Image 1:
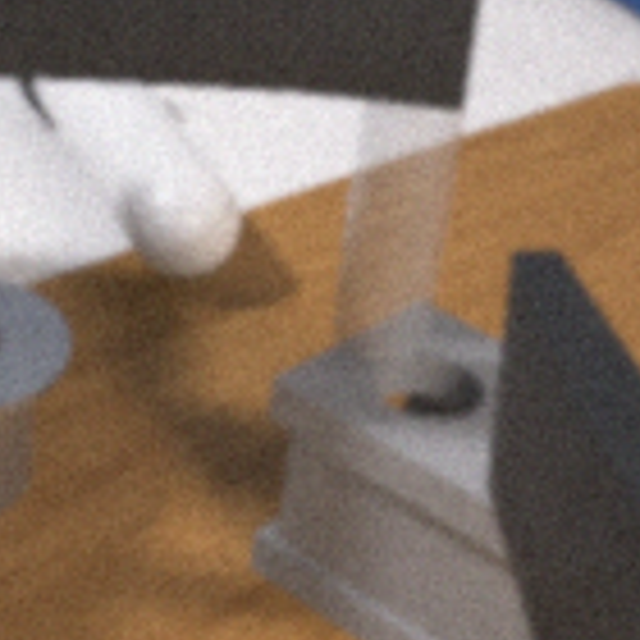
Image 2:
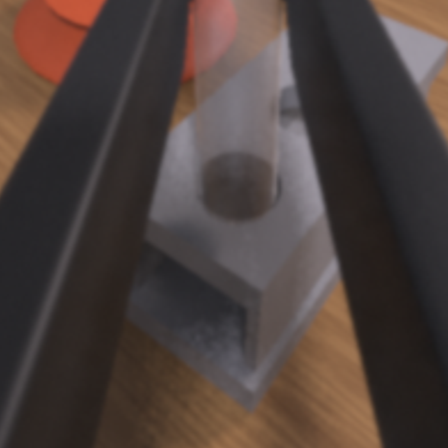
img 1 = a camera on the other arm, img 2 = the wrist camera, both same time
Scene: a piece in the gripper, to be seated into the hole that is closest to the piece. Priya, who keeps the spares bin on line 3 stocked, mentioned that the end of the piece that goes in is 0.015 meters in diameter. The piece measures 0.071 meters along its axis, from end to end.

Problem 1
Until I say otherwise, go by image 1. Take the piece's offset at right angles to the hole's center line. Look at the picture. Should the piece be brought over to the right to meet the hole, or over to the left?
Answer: right
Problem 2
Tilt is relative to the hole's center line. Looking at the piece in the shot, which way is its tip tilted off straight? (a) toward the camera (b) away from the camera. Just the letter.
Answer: a
